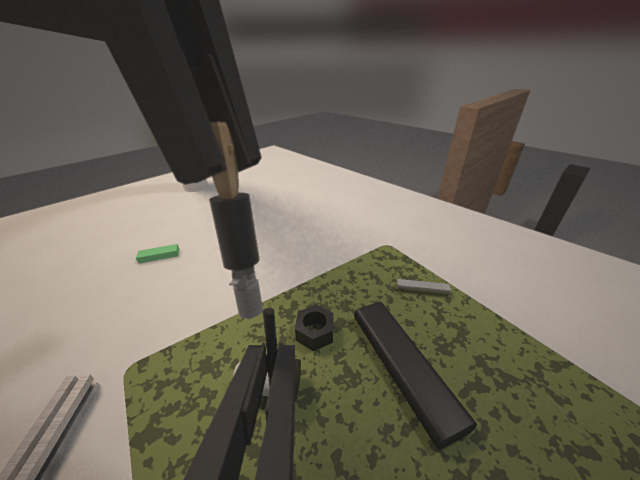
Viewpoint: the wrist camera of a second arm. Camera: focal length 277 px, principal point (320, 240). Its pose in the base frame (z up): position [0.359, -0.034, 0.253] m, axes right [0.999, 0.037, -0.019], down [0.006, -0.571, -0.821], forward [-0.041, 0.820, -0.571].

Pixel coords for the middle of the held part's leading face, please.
(250, 311)
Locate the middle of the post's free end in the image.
(268, 311)
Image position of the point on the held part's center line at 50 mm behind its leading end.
(229, 196)
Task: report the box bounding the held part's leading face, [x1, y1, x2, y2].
[238, 304, 263, 319]
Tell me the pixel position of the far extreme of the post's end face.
(267, 307)
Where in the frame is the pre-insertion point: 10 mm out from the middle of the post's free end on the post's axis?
(266, 291)
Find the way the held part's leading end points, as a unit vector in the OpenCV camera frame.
[0.06, 0.93, 0.37]
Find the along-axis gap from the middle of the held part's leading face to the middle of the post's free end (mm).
2.6 mm
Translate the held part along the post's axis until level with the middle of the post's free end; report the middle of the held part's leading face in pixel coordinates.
(251, 316)
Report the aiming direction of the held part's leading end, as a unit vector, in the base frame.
[0.05, -0.22, -0.97]
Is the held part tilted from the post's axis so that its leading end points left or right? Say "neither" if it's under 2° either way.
right
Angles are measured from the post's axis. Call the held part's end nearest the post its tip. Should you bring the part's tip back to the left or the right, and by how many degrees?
The left, 3°
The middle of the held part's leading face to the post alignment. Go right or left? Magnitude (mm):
right, 7.4 mm
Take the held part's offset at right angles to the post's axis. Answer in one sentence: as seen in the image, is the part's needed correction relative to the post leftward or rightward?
Its needed correction is rightward.
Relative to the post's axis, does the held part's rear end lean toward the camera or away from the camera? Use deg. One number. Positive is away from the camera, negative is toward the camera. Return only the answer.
1
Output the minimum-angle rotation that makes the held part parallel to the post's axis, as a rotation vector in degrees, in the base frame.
[0, 3, -1]
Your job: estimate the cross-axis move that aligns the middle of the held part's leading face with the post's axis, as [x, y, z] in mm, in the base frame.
[6.5, 3.9, -0.8]
